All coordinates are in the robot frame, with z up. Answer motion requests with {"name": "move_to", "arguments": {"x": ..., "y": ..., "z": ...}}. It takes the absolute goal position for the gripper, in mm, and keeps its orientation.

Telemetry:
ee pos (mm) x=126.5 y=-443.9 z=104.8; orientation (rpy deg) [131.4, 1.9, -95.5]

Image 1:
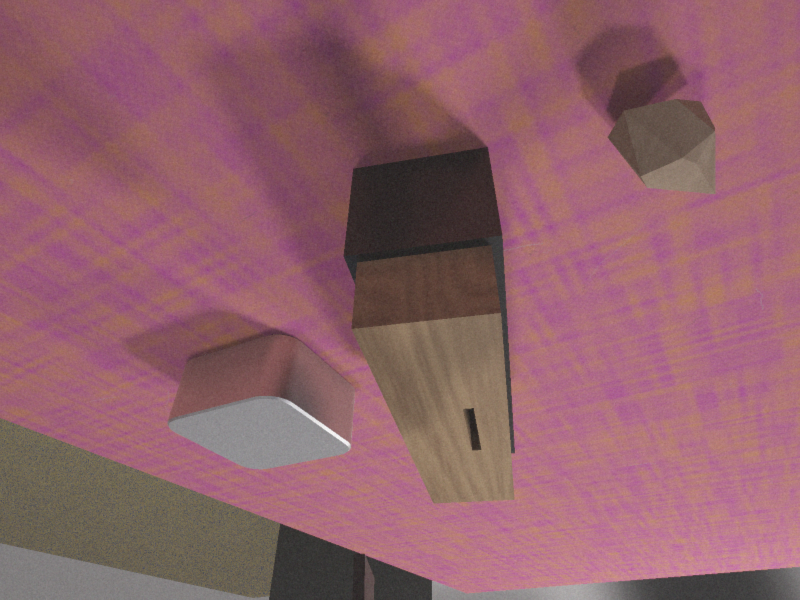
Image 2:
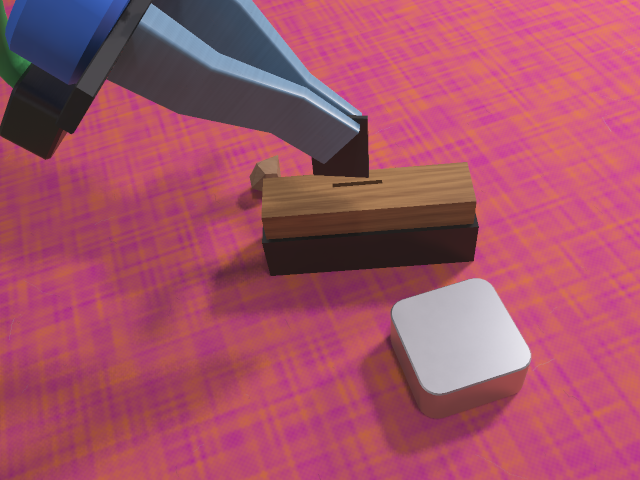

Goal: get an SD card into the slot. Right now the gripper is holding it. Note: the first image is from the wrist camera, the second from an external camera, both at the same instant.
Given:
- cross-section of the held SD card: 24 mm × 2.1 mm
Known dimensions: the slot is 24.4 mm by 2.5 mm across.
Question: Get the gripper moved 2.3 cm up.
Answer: {"name": "move_to", "arguments": {"x": 126.5, "y": -443.9, "z": 127.8}}
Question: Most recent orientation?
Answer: [131.4, 1.9, -95.5]
